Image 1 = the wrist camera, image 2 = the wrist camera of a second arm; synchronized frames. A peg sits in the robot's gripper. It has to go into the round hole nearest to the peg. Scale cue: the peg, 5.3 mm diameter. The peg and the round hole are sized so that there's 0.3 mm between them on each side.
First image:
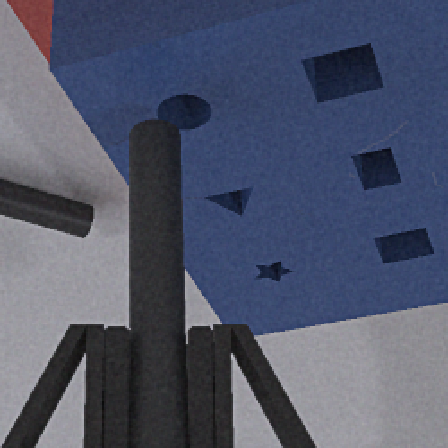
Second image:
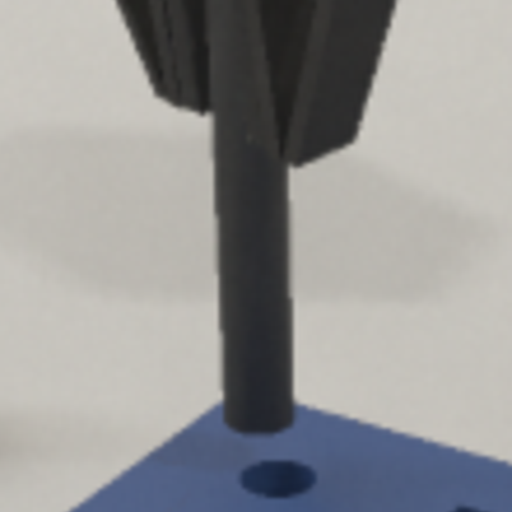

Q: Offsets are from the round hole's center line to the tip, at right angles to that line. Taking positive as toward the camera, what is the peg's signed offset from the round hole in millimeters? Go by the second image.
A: -2.9 mm
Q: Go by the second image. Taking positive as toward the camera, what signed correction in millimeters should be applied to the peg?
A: +2.9 mm
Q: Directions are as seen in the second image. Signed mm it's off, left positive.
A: 1.3 mm
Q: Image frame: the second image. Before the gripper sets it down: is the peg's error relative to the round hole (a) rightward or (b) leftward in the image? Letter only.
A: b
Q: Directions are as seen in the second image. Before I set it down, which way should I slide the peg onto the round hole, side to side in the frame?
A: Right
